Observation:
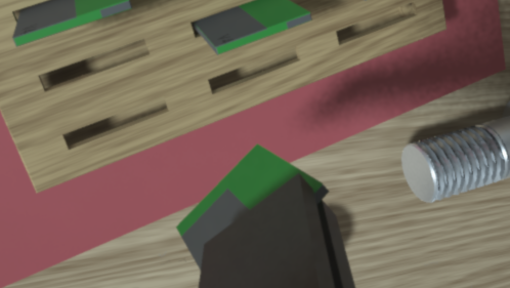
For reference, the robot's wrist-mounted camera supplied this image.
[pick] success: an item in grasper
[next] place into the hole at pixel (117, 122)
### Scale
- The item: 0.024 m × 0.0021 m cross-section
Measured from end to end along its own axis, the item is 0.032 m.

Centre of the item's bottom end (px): (220, 187)
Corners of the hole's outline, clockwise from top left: (62, 134), (163, 96), (168, 111), (68, 150)
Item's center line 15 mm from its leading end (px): (242, 209)
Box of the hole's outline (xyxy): [62, 96, 168, 150]
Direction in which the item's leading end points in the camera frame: [-0.33, 0.04, 0.94]
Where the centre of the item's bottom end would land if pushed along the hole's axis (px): (189, 124)
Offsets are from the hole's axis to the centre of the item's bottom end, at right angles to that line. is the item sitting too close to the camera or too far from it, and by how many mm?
too far from the camera, 8 mm
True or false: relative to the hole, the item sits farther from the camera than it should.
True
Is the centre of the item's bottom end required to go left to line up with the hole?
Yes
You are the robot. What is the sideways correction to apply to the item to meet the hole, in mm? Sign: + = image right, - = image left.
-17 mm
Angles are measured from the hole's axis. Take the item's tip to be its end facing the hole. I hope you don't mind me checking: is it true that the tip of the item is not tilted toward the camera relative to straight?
Yes
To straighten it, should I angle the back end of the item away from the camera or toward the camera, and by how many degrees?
Away from the camera, 14 degrees
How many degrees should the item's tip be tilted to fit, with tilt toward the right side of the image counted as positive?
5°
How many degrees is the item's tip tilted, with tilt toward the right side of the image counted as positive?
-5°
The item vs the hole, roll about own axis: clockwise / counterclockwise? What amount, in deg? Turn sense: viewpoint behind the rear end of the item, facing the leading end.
Counterclockwise, 22 degrees
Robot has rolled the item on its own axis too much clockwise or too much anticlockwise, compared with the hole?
anticlockwise
